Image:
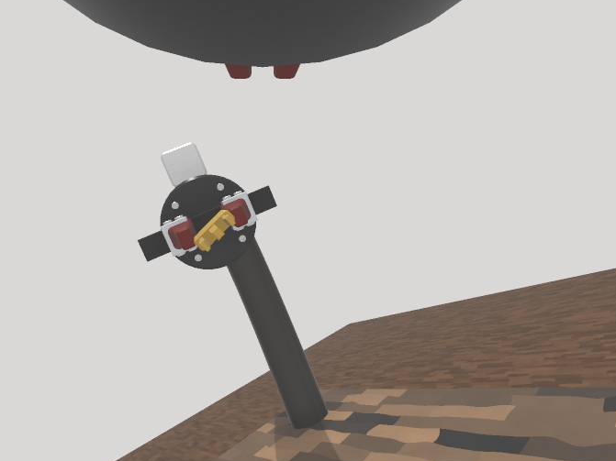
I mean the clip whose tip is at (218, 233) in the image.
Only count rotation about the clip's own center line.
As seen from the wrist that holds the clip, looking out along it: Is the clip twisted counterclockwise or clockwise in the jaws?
Clockwise

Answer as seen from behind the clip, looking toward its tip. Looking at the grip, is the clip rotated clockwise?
Yes
